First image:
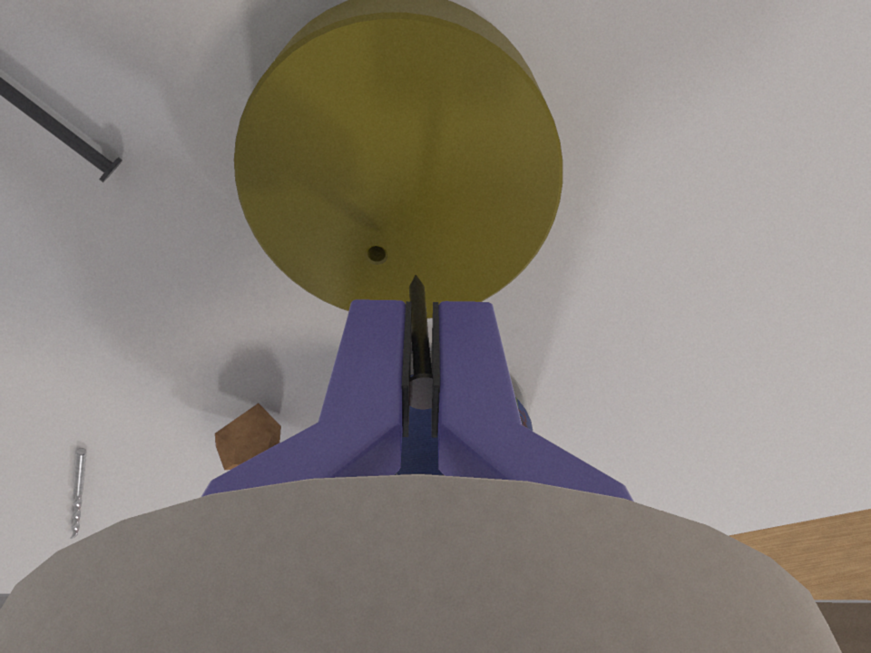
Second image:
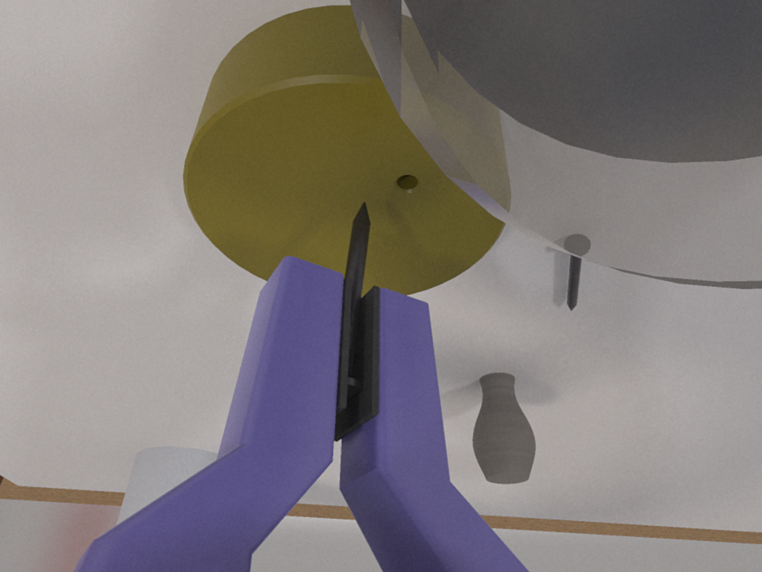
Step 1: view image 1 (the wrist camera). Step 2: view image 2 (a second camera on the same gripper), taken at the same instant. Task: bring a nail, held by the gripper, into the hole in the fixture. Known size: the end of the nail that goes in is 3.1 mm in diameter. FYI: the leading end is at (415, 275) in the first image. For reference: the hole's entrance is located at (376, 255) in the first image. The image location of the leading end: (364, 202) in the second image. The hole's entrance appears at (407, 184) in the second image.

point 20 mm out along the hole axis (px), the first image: (369, 308)
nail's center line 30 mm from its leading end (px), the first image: (422, 369)
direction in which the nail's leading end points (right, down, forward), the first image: [-0.06, -0.59, 0.81]
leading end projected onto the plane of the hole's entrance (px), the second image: (366, 168)
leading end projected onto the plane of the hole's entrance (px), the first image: (416, 253)

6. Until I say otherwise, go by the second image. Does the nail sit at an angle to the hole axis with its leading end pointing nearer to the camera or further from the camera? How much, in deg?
further, 0.5°

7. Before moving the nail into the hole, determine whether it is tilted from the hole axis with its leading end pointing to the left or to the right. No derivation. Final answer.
right

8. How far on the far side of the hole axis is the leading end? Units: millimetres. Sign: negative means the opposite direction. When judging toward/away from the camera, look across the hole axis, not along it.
-4.0
